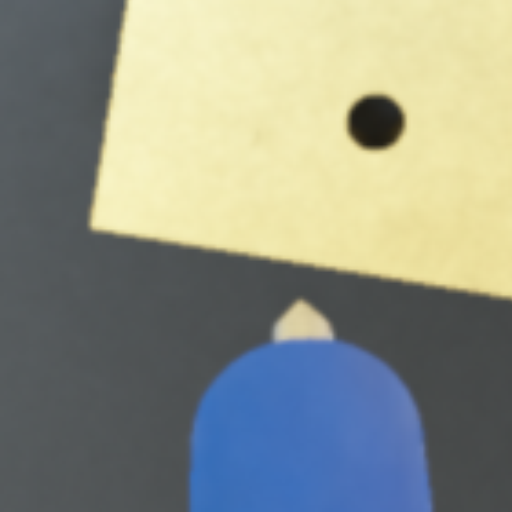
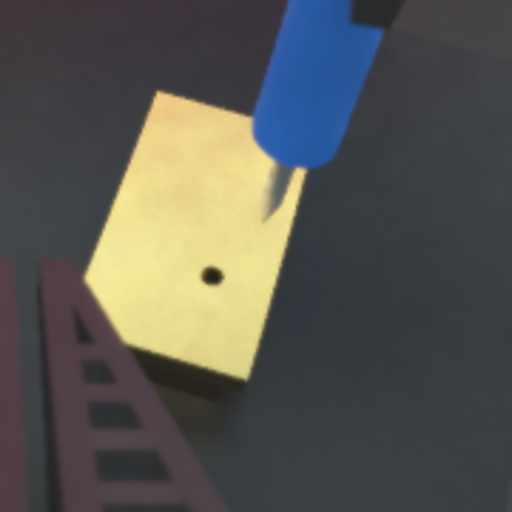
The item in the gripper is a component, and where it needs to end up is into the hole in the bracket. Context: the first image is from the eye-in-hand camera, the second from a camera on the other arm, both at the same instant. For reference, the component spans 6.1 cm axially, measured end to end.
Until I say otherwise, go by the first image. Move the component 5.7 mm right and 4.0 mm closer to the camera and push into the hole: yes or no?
No. Tilt the component's tail end 2.5 degrees closer to the camera, pivoting on its leading end. Then make that move, and slide it straight in.

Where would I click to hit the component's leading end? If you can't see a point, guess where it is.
[300, 305]

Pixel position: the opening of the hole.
[375, 122]

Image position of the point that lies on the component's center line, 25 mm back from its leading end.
[308, 483]

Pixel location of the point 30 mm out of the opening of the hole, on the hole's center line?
[397, 269]

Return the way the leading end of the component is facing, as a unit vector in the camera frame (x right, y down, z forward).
[0.00, -0.42, 0.91]

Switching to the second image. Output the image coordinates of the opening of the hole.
[212, 276]

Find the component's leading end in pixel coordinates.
[263, 221]

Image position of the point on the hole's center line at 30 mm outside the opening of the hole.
[242, 157]

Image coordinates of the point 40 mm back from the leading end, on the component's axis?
[331, 29]

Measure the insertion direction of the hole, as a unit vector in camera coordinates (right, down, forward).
[-0.02, 0.64, 0.77]

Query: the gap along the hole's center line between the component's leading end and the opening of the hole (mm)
22.8 mm

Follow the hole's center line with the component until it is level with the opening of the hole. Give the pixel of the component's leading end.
[237, 307]

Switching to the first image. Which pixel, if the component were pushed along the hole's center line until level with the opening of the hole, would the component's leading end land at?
[293, 190]
